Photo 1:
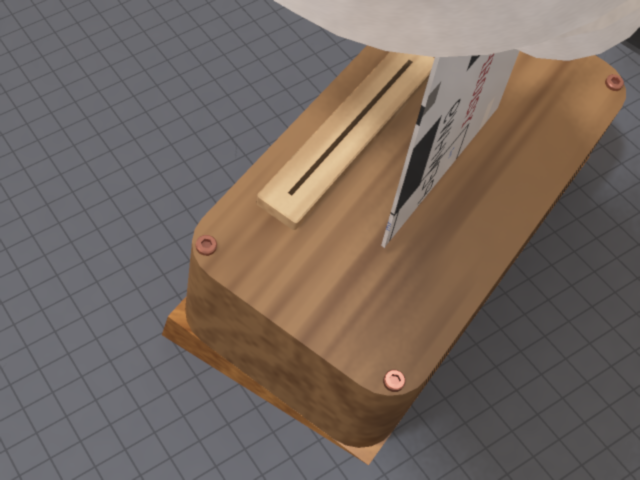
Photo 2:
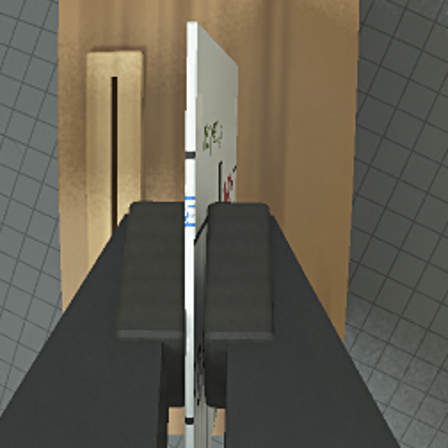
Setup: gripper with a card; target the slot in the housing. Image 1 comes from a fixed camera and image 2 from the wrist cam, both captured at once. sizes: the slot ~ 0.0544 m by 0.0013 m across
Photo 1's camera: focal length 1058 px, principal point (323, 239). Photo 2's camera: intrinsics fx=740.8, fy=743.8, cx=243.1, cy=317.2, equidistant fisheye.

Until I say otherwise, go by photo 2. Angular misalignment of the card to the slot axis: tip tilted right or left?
right
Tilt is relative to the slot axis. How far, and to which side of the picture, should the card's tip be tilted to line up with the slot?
4° to the left
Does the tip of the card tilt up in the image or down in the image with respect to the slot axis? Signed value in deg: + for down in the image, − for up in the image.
0
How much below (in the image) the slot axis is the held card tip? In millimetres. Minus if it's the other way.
-2
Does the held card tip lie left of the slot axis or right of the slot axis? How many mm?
25 mm right
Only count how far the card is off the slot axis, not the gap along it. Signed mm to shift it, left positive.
25 mm
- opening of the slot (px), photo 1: (353, 124)
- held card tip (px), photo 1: (442, 173)
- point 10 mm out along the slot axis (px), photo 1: (360, 100)
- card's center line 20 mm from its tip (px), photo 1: (459, 124)
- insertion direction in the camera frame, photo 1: [-0.16, 0.48, 0.86]
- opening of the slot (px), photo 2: (114, 204)
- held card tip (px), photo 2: (233, 194)
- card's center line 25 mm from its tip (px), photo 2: (226, 212)
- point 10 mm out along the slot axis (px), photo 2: (107, 211)
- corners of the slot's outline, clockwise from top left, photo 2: (110, 81), (117, 81), (119, 323), (113, 323)
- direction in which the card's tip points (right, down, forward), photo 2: [0.04, -0.28, 0.96]
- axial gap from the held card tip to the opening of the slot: 0 mm
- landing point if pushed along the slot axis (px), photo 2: (233, 194)
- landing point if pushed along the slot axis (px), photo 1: (441, 174)
